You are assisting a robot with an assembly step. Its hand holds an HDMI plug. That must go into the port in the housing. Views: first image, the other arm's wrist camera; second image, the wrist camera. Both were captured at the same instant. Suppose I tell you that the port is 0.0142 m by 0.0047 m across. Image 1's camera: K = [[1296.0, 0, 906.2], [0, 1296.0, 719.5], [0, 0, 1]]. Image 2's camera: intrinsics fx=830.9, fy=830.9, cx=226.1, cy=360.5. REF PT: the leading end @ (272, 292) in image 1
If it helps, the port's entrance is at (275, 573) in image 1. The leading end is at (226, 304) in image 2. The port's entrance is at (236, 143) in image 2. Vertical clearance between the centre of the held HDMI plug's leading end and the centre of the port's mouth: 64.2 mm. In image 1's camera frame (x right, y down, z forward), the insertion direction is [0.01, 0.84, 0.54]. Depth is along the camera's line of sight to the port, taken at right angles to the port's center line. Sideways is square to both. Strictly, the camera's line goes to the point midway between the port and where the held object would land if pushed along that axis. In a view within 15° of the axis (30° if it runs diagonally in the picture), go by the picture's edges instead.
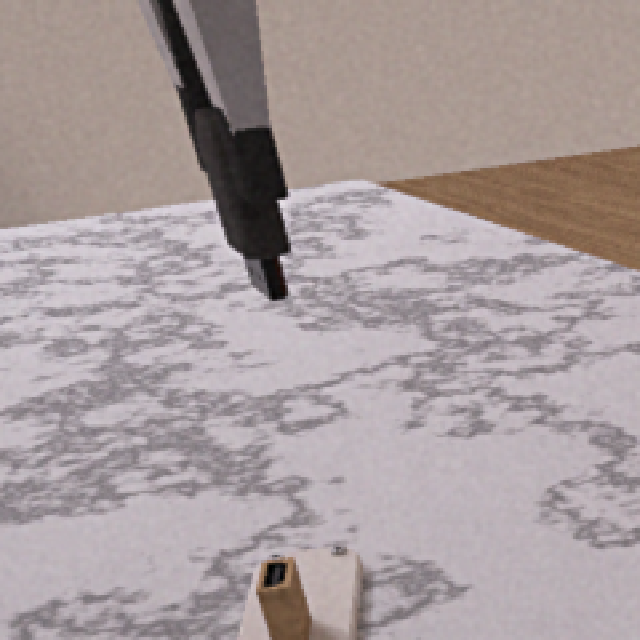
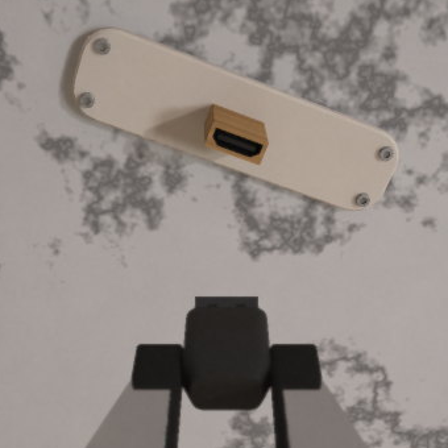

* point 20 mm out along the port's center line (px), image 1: (251, 495)
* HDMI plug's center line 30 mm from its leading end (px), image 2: (226, 378)
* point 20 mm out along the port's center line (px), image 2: (240, 170)
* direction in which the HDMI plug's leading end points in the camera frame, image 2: [0.00, -0.54, 0.84]
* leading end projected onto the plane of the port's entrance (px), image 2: (218, 193)
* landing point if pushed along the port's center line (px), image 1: (344, 564)

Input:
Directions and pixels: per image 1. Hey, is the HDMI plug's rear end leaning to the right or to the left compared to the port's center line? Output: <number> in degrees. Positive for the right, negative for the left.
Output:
-1

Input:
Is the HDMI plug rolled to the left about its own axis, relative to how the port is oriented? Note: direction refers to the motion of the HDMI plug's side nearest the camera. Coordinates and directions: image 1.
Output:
no

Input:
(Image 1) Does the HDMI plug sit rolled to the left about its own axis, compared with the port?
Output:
no

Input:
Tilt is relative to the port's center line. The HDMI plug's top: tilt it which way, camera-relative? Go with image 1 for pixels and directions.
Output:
Away from the camera.

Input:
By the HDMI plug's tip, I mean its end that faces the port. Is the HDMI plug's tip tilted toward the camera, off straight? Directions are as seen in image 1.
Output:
No.
